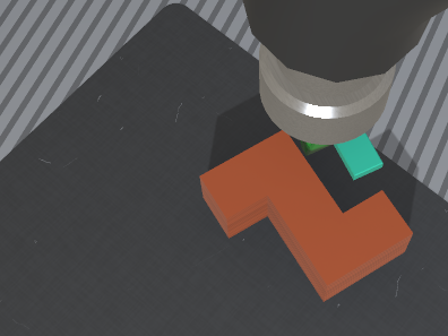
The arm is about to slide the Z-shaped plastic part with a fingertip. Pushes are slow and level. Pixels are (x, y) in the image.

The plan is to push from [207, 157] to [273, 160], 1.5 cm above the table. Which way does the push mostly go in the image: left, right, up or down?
right

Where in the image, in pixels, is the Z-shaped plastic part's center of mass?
[303, 214]

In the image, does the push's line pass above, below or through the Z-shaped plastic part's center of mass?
Above it

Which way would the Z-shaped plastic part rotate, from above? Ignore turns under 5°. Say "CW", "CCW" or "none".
CW
